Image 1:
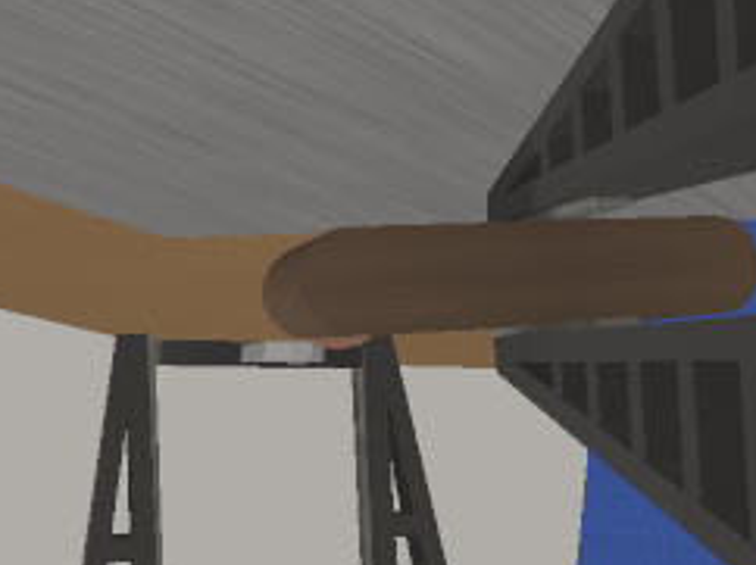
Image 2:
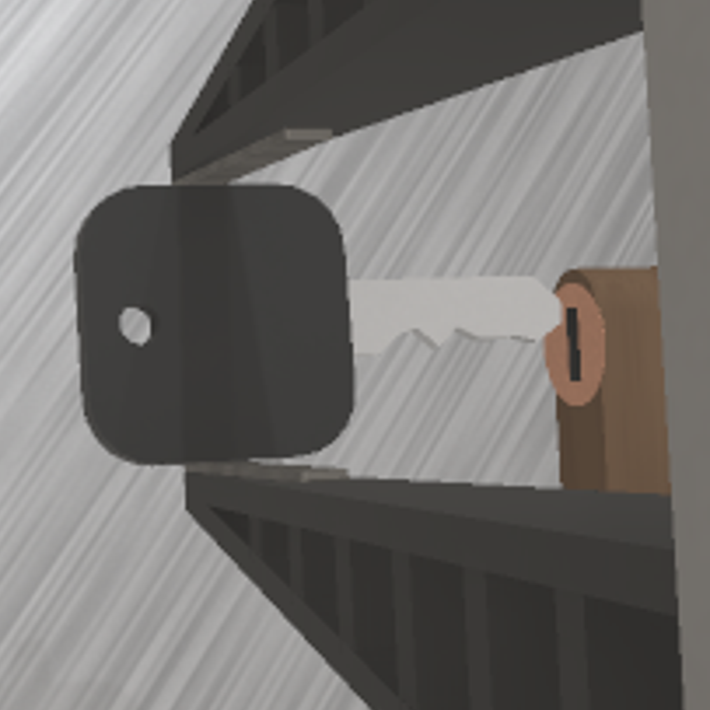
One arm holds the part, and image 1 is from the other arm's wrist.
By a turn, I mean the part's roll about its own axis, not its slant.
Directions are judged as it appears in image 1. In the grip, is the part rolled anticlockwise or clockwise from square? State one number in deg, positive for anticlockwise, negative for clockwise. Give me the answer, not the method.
-4
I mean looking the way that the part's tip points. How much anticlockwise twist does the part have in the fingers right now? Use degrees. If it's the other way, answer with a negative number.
4
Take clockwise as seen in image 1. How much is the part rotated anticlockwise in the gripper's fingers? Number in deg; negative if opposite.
-4
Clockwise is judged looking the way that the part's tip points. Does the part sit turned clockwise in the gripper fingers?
No
